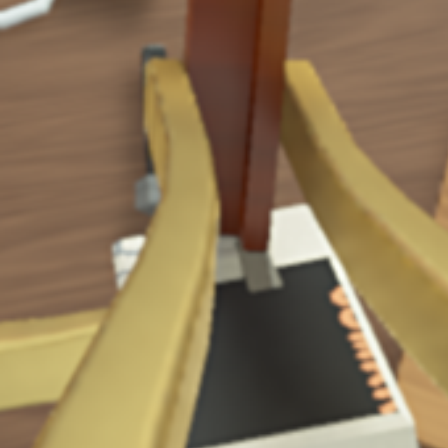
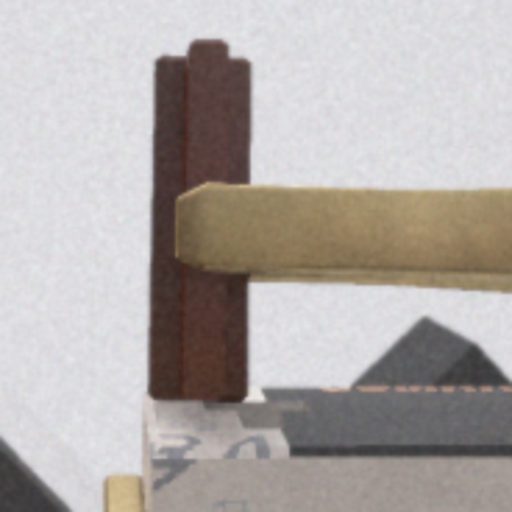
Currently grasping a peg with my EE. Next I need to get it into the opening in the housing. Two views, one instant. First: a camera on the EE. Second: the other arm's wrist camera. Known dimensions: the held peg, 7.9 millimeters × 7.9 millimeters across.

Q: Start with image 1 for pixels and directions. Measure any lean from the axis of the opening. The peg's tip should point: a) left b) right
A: b
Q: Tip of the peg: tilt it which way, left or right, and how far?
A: 14.0° to the right
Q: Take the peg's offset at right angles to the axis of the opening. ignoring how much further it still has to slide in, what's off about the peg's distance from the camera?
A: it's too far
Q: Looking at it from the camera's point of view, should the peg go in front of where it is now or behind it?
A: front
